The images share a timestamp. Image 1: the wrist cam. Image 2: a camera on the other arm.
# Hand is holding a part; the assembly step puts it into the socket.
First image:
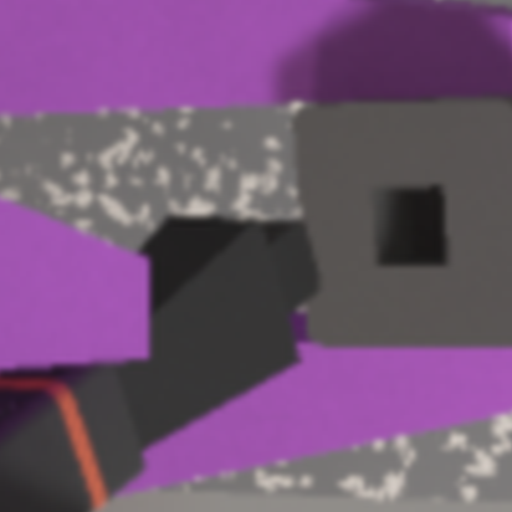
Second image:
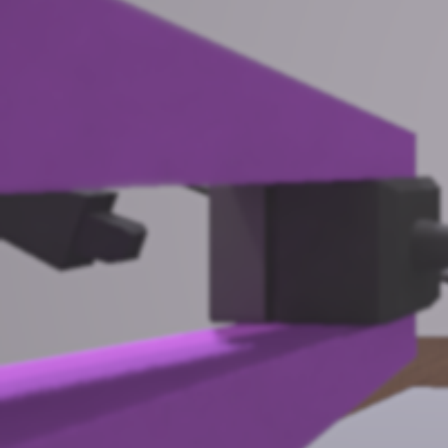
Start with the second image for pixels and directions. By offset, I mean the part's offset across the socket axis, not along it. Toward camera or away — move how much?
1.4 mm away from the camera.
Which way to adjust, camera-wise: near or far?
Far.
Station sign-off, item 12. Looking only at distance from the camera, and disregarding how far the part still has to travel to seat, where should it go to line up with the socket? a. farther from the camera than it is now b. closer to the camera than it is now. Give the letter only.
a
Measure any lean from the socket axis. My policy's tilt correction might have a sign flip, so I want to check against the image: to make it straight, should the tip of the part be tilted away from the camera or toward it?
The tip should be tilted toward the camera.
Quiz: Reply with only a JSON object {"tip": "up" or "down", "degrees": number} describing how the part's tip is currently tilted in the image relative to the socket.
{"tip": "down", "degrees": 19}
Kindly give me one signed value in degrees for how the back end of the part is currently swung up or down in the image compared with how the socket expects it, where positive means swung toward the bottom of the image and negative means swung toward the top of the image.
-19°
